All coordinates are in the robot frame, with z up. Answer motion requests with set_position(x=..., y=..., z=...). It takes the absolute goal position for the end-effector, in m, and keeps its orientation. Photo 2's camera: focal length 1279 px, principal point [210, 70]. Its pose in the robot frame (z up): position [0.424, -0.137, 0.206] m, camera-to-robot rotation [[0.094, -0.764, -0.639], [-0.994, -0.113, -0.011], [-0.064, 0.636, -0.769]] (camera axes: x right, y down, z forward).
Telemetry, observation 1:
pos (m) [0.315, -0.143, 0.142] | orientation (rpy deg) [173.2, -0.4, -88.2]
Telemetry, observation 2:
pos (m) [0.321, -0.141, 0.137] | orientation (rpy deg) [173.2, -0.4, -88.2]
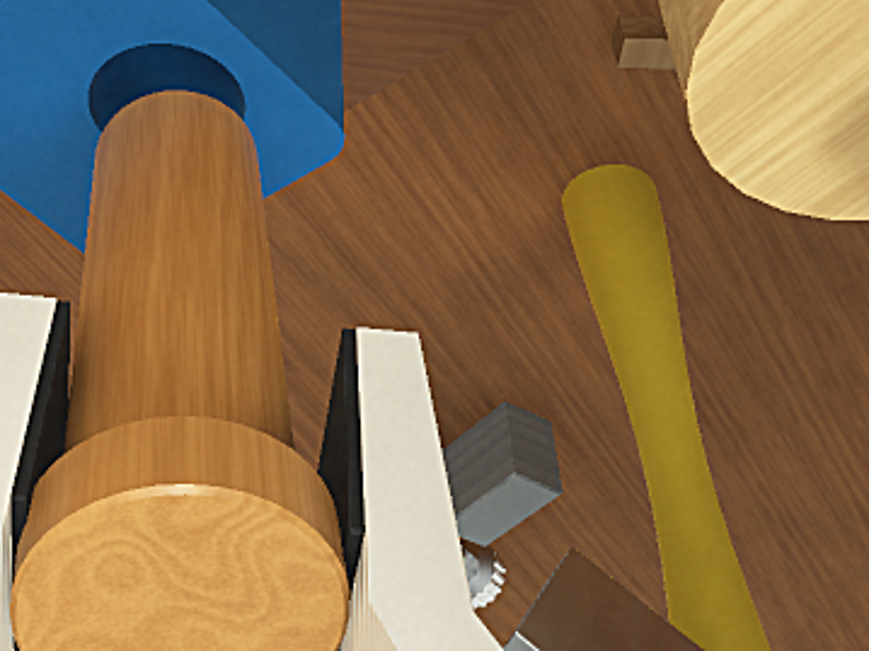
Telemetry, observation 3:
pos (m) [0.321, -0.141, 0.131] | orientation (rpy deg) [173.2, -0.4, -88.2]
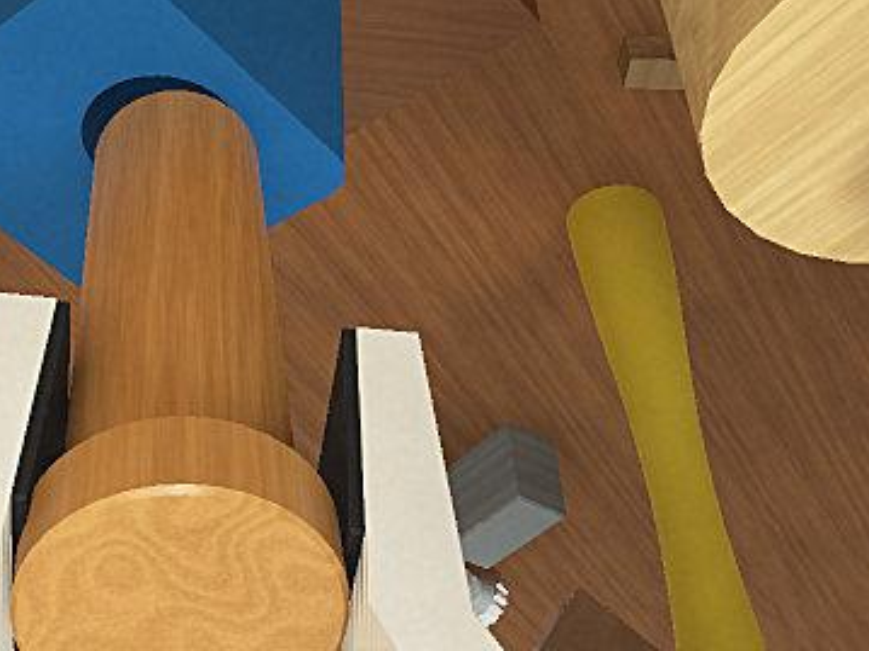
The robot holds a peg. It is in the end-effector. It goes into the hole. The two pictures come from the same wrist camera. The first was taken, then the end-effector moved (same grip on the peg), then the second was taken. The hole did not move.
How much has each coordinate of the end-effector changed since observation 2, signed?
[0.000, 0.000, -0.006]

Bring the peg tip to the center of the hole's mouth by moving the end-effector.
set_position(x=0.321, y=-0.139, z=0.126)
